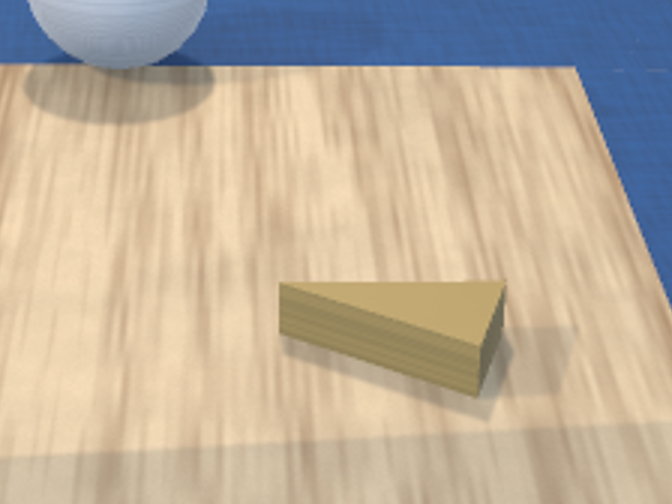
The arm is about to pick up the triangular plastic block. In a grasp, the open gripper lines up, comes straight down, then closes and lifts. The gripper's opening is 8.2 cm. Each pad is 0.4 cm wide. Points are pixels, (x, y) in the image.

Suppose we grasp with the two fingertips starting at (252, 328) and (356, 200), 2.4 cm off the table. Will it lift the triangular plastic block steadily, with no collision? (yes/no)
no
